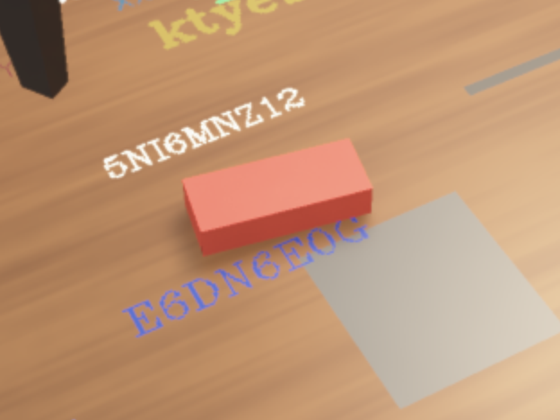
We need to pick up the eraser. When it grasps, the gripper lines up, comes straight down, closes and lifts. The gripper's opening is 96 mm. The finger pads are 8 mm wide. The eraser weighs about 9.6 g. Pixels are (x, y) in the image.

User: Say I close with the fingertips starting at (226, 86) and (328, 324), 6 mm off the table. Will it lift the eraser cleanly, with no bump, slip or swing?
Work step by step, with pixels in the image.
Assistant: Way in: clear.
The fingers overlap it by 5 mm from their tips.
Width at the pads: 20 mm
Once gripped, the pads press on it head-on.
Weight: about 9.6 g
Center of mass: (277, 196), 1 mm horizontally from the middle of where it's gripped
The pads can hold that.
Answer: Yes
